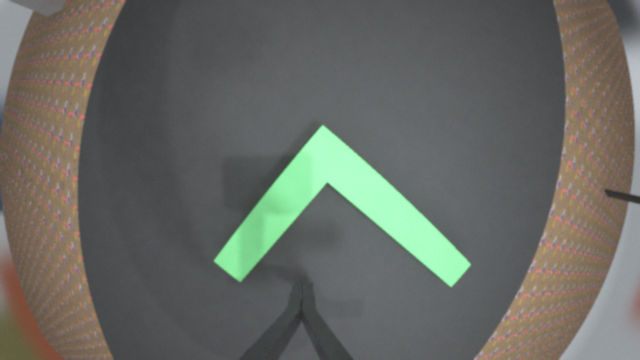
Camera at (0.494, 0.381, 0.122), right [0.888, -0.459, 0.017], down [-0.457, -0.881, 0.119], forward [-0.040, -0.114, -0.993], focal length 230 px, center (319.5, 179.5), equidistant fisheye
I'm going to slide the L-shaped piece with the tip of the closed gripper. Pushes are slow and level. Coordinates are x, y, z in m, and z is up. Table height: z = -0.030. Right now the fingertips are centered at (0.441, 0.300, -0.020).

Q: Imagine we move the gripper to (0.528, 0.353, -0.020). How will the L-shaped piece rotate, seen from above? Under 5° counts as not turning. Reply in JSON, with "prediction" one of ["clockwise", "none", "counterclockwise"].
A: {"prediction": "none"}
